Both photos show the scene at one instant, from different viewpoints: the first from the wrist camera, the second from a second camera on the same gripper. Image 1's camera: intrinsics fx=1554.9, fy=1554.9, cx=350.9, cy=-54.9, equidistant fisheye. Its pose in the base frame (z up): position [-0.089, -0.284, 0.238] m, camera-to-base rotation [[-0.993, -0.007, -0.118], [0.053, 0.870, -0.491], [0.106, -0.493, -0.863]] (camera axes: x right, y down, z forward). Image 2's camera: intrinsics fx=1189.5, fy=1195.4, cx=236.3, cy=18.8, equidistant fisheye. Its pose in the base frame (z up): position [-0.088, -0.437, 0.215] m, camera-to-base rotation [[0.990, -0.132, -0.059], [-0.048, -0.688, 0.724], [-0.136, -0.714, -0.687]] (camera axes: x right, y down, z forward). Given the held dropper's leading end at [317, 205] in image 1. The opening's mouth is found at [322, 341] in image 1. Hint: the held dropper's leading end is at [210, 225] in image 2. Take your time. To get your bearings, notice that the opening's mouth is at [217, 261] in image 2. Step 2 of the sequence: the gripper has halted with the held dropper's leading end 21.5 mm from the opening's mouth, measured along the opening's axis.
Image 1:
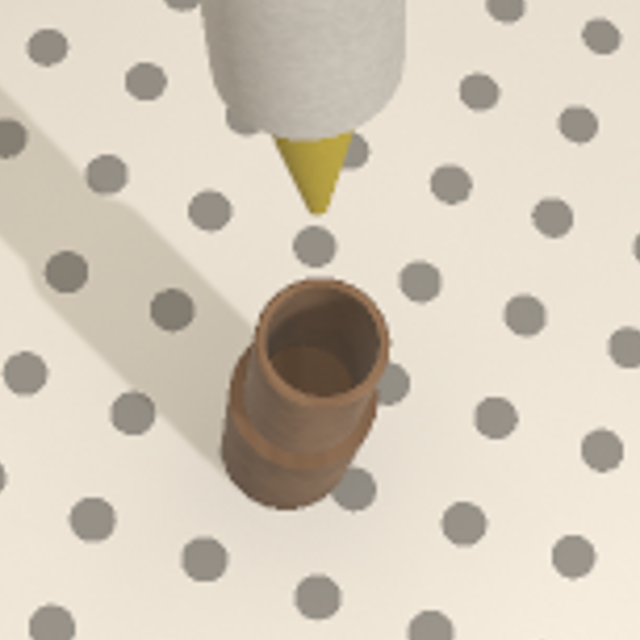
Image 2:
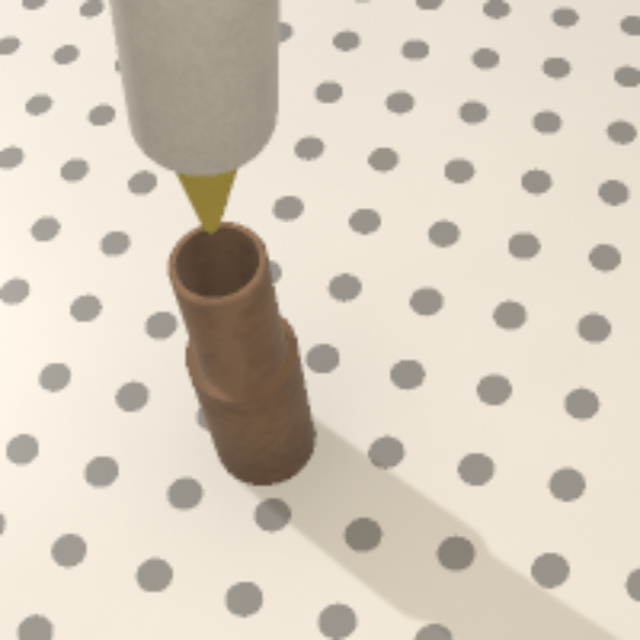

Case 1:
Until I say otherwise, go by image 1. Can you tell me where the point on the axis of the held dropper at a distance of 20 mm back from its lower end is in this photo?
[310, 104]
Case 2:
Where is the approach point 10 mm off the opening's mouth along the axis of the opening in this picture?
[330, 317]
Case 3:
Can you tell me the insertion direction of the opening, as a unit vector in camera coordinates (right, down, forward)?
[-0.11, 0.49, 0.86]
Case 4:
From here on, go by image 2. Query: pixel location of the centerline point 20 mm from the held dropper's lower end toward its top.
[205, 147]
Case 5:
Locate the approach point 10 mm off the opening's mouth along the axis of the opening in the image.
[207, 223]
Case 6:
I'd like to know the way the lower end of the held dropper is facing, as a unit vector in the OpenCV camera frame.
[0.02, 0.61, 0.79]
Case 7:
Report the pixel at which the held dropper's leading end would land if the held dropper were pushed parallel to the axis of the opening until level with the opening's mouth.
[232, 308]
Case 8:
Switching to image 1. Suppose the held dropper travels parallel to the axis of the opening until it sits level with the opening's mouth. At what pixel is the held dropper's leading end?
[302, 268]
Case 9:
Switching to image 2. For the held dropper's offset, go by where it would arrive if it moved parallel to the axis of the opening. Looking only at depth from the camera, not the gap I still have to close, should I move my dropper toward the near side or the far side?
Toward the far side.
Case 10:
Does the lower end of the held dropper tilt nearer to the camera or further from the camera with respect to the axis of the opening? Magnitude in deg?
9.6° further
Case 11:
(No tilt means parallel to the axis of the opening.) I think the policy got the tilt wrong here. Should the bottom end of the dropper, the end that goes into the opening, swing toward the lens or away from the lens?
toward
